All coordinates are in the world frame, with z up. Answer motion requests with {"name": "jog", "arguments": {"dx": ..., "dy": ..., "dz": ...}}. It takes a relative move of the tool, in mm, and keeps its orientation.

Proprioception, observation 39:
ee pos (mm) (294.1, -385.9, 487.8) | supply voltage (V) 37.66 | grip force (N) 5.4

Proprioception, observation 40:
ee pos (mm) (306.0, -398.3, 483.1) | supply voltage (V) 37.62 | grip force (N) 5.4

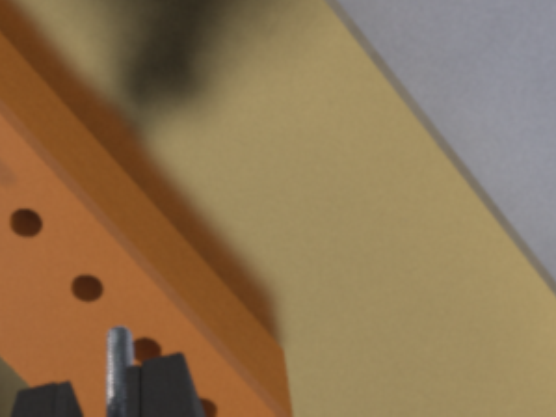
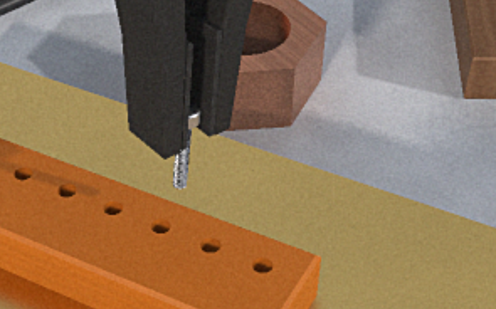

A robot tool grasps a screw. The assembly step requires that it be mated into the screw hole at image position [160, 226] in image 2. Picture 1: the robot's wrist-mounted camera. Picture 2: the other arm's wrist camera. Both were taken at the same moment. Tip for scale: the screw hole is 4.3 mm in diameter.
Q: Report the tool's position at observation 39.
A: (294.1, -385.9, 487.8)
